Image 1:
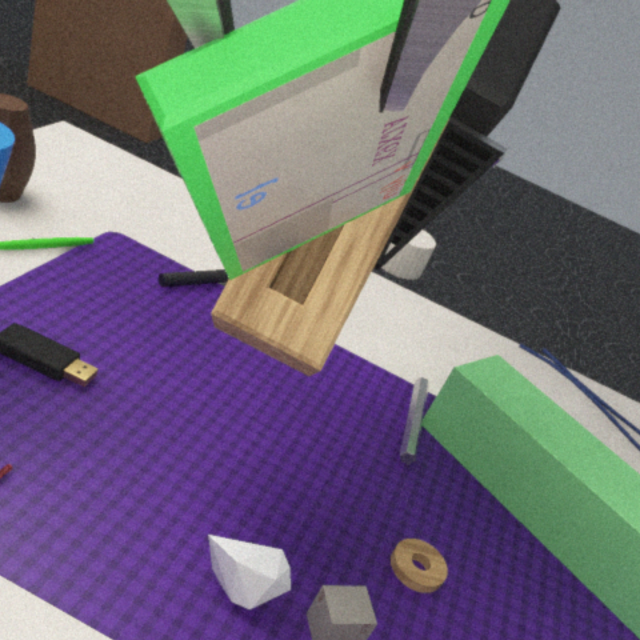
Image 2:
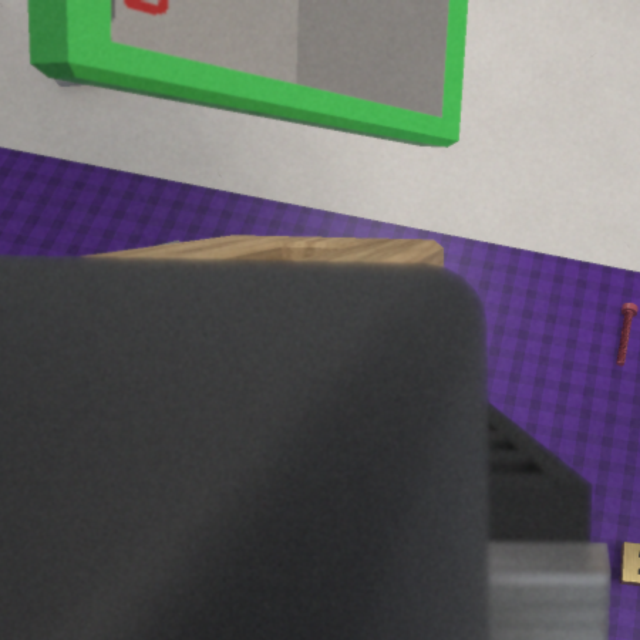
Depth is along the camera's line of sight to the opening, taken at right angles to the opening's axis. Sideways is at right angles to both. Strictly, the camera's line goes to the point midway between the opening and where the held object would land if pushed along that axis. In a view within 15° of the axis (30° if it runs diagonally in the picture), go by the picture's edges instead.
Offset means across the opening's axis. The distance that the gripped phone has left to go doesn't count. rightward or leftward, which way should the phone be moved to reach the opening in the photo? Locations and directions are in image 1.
rightward
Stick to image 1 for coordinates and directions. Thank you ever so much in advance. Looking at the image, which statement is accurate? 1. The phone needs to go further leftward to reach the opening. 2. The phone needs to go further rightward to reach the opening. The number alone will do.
2
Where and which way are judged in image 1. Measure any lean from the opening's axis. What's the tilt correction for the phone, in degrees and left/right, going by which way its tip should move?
4° left
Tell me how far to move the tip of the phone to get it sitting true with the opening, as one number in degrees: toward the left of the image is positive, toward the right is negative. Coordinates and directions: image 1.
4°
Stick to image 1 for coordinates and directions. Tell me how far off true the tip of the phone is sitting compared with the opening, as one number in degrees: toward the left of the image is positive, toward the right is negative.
-4°
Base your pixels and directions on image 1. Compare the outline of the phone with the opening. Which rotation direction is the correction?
Counterclockwise
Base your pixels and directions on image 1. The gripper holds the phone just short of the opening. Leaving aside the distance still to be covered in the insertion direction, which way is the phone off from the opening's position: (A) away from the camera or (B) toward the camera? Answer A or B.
B
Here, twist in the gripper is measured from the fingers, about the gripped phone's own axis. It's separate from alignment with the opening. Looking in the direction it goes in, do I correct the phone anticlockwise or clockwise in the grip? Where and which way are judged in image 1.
clockwise
